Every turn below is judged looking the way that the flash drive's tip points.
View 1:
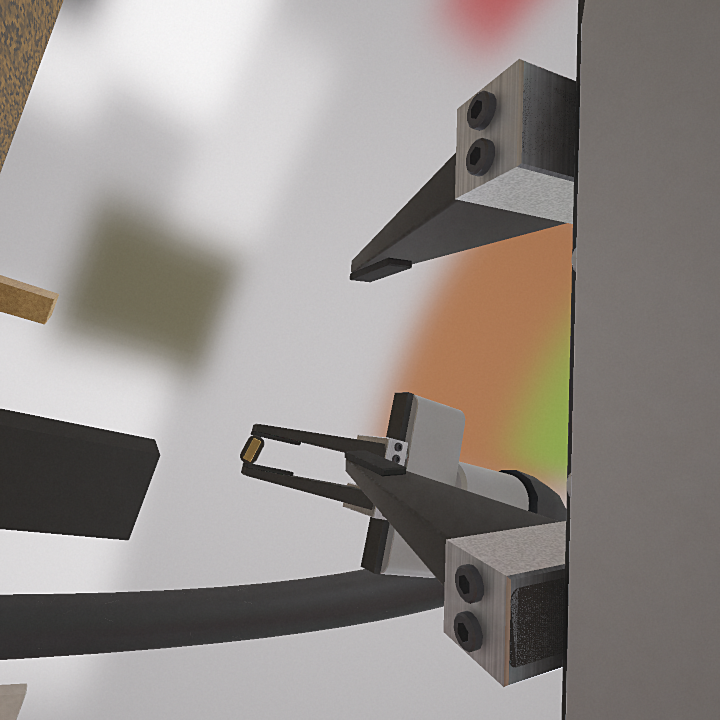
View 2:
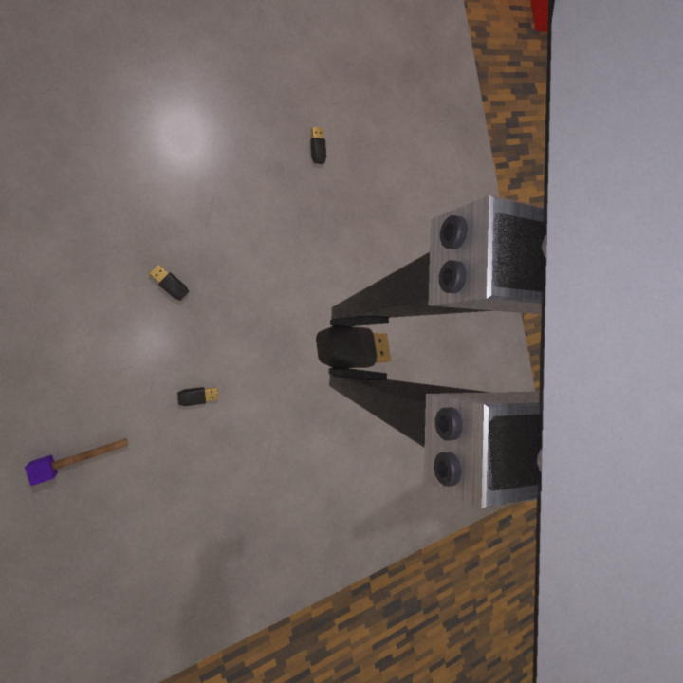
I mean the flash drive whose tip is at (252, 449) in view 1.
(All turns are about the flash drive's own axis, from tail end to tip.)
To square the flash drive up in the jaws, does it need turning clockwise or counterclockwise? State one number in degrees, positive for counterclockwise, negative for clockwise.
-14
